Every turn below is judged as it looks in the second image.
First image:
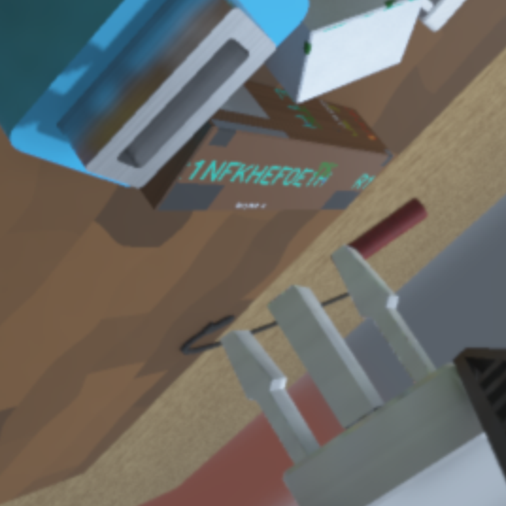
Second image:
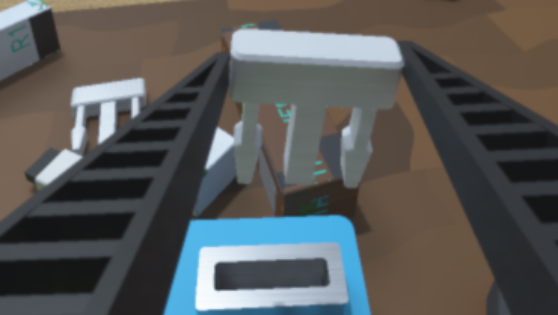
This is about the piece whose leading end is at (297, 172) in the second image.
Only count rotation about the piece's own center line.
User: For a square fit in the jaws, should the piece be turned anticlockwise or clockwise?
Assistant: Clockwise
